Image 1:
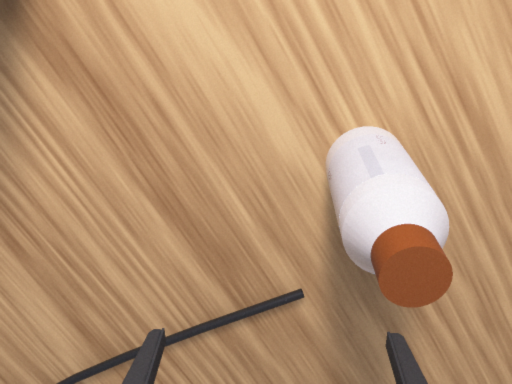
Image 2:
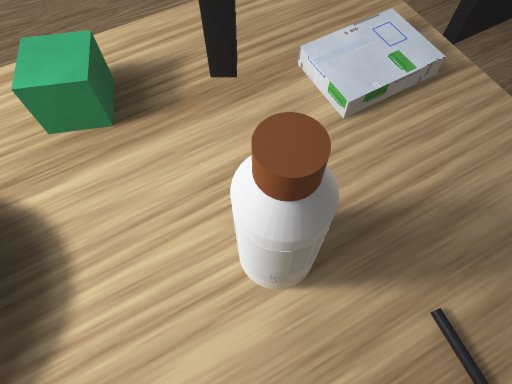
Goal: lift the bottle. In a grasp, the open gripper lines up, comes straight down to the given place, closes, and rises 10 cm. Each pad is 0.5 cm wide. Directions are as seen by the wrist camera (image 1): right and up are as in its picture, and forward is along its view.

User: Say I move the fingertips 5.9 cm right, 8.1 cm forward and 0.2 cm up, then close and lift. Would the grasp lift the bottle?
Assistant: No

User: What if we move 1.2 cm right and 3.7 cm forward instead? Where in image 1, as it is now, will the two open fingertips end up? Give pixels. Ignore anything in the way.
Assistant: (219, 304) and (393, 306)

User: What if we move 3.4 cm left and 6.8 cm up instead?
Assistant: (40, 86) and (259, 85)

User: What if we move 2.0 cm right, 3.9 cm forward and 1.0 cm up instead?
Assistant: (241, 273) and (412, 275)

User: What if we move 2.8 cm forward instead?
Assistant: (181, 310) and (363, 313)
